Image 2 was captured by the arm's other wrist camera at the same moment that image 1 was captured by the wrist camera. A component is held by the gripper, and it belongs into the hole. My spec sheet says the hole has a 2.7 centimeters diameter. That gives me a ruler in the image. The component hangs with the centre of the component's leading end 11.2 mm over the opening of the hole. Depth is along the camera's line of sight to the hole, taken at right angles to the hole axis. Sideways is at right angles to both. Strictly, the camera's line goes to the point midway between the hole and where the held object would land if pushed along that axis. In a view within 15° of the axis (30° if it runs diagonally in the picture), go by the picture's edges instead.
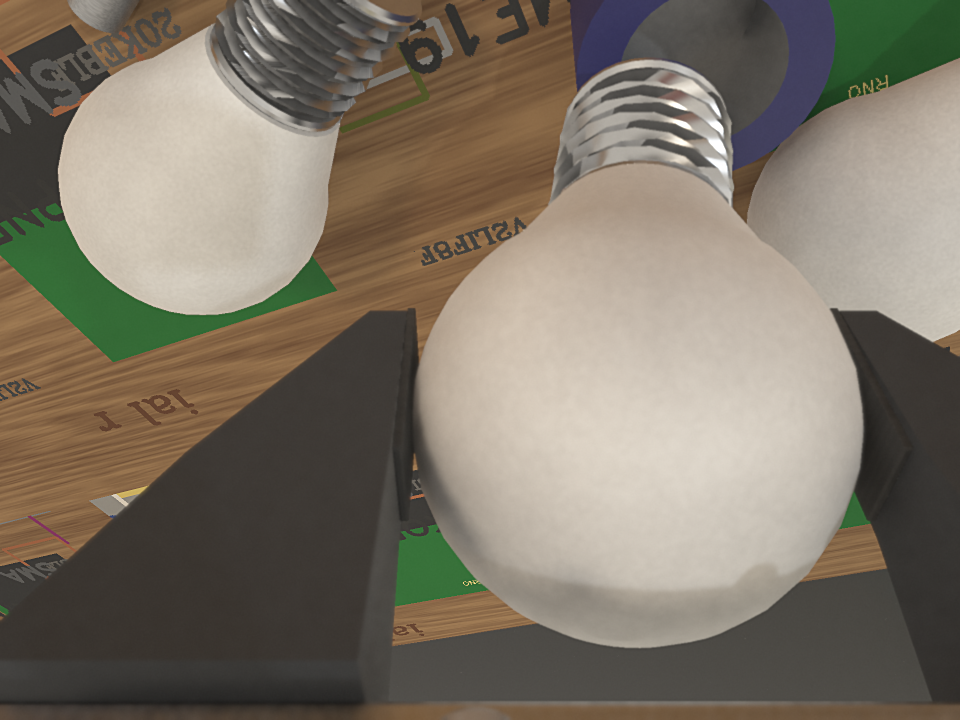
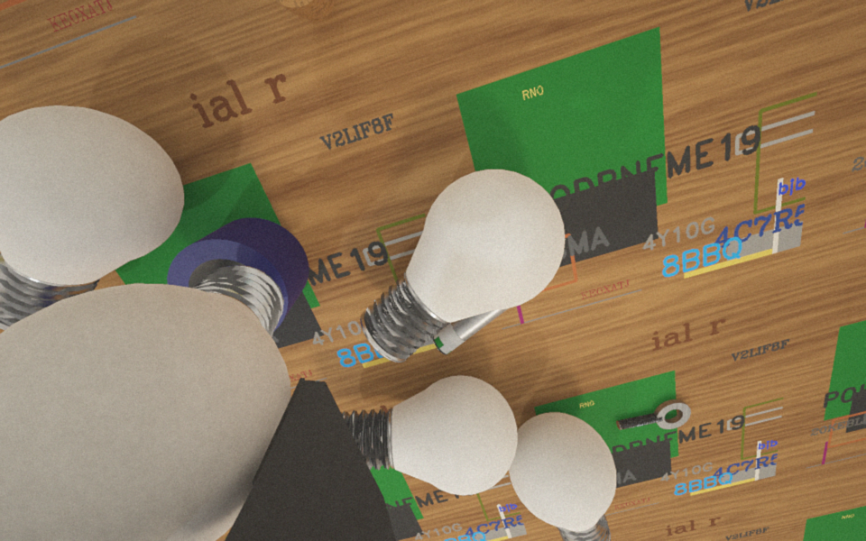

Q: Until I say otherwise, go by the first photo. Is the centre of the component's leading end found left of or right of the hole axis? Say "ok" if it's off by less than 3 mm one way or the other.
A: Left
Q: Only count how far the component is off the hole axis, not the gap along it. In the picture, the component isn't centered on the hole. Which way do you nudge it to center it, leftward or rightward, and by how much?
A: Rightward, 10.6 mm
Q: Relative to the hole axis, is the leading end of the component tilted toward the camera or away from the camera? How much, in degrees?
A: Toward, 3 degrees
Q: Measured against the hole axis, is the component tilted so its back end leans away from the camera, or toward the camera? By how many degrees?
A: Away, 3 degrees
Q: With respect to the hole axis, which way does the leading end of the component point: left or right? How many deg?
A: Right, 9 degrees
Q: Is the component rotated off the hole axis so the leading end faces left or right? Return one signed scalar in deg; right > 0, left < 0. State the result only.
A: +9
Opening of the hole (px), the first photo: [702, 71]
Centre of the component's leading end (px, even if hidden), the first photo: [645, 128]
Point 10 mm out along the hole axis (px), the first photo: [712, 102]
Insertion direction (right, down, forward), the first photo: [0.04, -0.71, 0.70]
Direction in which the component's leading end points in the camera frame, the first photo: [0.16, -0.77, 0.61]
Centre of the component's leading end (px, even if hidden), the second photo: [242, 301]
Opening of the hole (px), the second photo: [228, 294]
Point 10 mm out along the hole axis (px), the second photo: [214, 308]
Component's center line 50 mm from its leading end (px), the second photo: [163, 398]
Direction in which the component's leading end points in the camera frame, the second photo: [-0.18, -0.31, 0.94]
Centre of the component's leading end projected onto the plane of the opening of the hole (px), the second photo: [256, 286]
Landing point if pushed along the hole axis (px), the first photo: [638, 93]
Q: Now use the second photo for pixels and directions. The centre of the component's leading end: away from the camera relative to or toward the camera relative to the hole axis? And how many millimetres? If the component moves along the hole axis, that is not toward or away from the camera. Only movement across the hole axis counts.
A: Toward, 9.5 mm
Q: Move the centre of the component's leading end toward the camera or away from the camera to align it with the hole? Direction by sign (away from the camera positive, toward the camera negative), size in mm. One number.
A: +9.5
